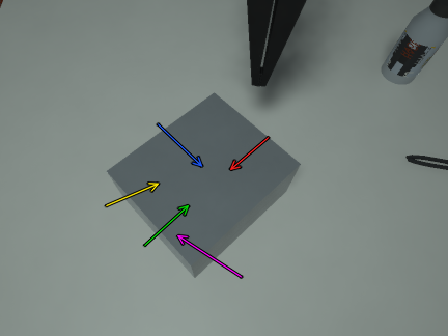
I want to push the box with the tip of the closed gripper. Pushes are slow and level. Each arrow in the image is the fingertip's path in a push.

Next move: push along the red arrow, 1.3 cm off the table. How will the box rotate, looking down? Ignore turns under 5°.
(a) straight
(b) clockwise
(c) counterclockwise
a
